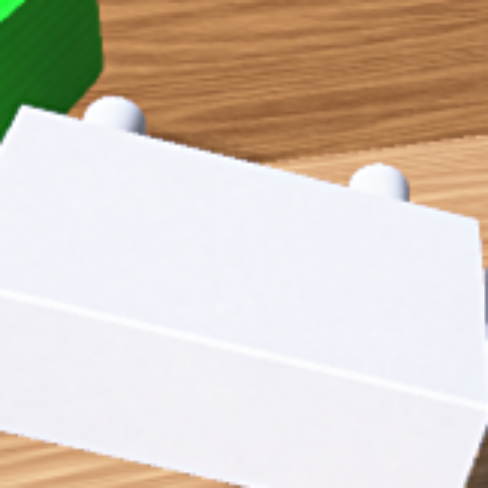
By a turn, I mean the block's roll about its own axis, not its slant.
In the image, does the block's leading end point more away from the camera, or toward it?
Away
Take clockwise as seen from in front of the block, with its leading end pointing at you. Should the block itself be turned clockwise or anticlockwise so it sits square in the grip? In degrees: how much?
17° clockwise
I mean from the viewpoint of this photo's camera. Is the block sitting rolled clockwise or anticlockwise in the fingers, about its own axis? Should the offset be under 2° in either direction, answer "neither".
Clockwise
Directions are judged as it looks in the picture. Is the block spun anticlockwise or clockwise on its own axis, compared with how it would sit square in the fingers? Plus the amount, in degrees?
17° clockwise
